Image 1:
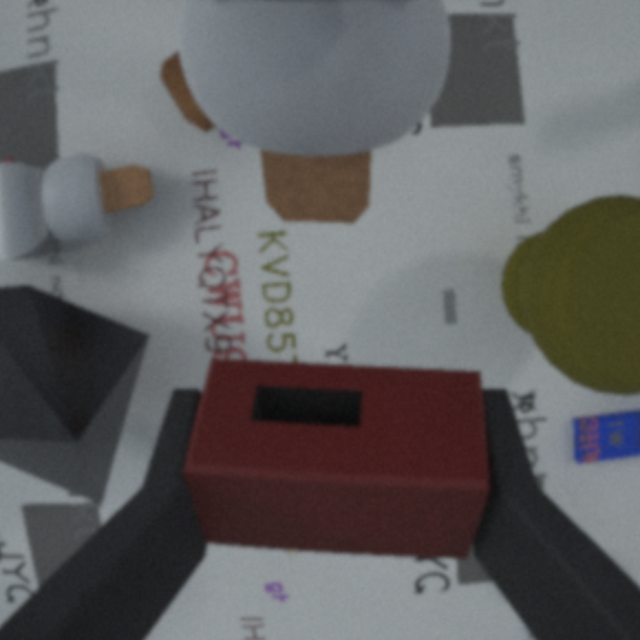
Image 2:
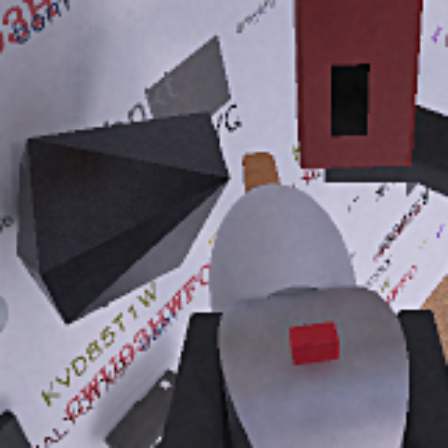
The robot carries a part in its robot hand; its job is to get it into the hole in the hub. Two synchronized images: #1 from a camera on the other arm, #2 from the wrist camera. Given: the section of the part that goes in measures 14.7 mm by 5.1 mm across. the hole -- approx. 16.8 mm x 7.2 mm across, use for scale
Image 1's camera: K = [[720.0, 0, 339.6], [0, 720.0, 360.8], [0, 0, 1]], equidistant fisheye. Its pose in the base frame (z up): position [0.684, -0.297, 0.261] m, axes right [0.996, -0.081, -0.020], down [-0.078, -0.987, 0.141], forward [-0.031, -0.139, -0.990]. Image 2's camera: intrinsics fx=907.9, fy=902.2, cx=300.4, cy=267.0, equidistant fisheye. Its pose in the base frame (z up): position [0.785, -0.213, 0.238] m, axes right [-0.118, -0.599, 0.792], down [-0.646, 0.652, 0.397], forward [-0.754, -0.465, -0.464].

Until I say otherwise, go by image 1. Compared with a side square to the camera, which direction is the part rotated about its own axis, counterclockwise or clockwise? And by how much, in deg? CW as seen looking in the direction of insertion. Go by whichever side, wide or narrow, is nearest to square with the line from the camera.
Clockwise, 6°
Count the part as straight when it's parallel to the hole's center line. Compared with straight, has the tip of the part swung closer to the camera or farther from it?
farther
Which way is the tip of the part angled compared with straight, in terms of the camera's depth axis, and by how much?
Away from the camera, 8°
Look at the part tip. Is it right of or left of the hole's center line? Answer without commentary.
Right
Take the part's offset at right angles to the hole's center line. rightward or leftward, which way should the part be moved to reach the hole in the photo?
leftward
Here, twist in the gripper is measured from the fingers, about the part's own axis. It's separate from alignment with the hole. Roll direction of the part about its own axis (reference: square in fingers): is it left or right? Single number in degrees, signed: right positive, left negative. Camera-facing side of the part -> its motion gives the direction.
0
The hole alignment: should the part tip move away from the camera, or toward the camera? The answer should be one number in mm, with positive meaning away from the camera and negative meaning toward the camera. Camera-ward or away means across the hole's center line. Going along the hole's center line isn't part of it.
-17.6
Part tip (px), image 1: [319, 214]
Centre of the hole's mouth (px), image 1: [307, 405]
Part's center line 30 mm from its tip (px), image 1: [313, 37]
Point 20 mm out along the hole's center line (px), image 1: [301, 311]
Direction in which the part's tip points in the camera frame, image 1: [0.01, 0.57, 0.82]
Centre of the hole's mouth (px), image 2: [349, 101]
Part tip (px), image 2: [256, 176]
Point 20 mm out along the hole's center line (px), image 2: [358, 165]
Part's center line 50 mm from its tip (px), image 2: [308, 409]
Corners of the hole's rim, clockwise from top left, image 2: [331, 65], [369, 63], [367, 135], [330, 136]
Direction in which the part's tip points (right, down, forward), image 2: [-0.17, -0.69, 0.70]
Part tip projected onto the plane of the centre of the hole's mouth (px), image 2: [256, 100]
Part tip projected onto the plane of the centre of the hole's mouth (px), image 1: [322, 324]
